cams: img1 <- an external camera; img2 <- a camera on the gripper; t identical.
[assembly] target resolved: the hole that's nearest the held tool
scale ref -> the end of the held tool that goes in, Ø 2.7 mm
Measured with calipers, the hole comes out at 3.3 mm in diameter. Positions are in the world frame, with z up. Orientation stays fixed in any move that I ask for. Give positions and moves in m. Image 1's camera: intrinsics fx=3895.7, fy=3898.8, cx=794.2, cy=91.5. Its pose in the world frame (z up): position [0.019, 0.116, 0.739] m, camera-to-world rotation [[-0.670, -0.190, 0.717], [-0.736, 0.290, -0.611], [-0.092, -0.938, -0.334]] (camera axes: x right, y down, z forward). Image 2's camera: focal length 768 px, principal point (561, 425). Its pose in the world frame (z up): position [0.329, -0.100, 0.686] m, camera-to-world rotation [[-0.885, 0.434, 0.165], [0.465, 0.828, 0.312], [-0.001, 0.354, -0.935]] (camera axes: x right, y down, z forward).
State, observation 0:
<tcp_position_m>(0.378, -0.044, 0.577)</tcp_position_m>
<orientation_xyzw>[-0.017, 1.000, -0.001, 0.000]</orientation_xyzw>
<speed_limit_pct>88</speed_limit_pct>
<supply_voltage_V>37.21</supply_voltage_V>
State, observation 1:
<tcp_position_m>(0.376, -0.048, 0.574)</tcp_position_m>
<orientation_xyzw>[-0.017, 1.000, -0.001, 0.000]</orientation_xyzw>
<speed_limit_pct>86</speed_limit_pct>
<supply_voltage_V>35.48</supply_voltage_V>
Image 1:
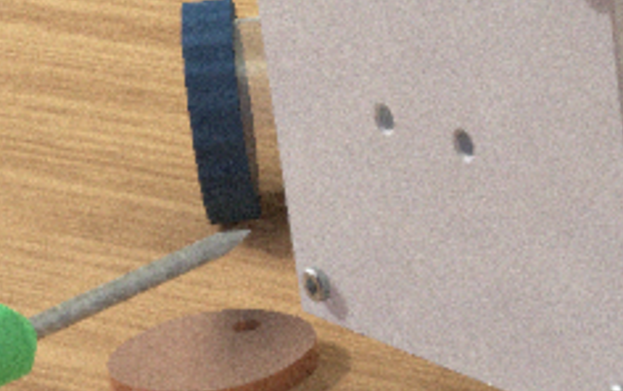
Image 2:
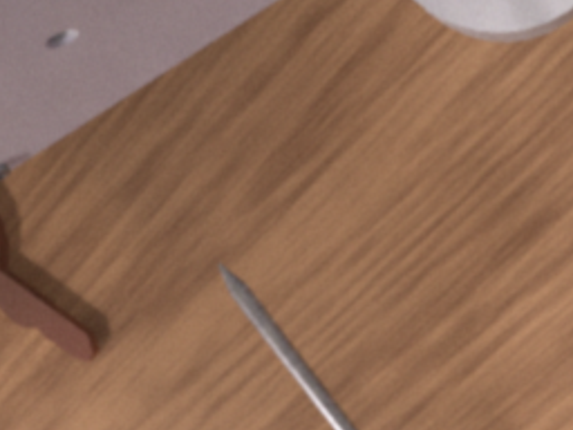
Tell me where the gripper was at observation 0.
(0.378, -0.044, 0.577)
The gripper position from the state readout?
(0.376, -0.048, 0.574)
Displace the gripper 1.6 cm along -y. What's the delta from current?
(0.000, -0.016, 0.000)
